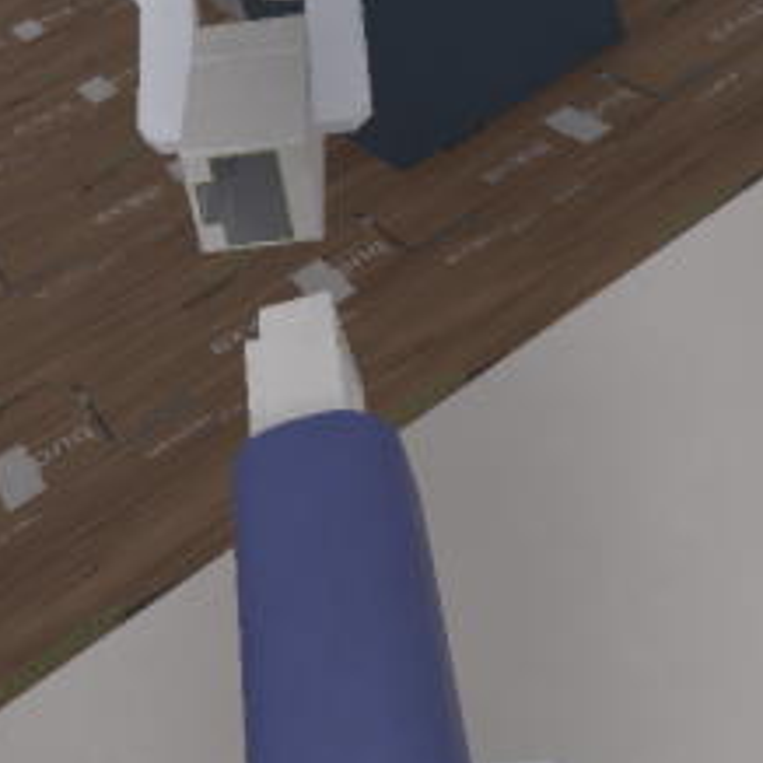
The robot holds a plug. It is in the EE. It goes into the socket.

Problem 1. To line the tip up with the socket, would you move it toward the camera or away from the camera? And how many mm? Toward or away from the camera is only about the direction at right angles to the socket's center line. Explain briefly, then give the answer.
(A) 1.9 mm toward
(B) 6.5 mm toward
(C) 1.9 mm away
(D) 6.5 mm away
Tip at (310, 344), socket at (251, 198)
Gap along the axis ≈ 26.0 mm
Pushed straight in, it lands at (310, 153)
Its miss has a component of 46.9 px toward the camera
Scale that way ≈ 7.21 px/mm
Offset = 46.9 / 7.21 = 6.5 mm
Answer: D

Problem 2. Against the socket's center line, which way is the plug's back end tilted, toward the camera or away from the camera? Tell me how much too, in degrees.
toward, 2 degrees

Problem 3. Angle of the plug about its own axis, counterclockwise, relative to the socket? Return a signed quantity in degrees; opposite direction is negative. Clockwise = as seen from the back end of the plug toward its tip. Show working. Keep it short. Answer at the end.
Across its tip, its midline runs from (263, 356) to (356, 331)
Matched to the socket, that would run from (262, 353) to (357, 335)
So it's rolled about 6° counterclockwise
Answer: 6

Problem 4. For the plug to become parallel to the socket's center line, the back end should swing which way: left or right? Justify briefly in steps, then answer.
Tip at (310, 344)
30 mm back along its center line: (349, 664)
If it were straight, that would be at (308, 673)
The difference has a component of 40.1 px right
At about 13.86 px/mm, that's 40.1 / 13.86 = 2.9 mm
Its back end leans asin(2.9 / 30) = 6° that way, so its tip points left
Answer: left
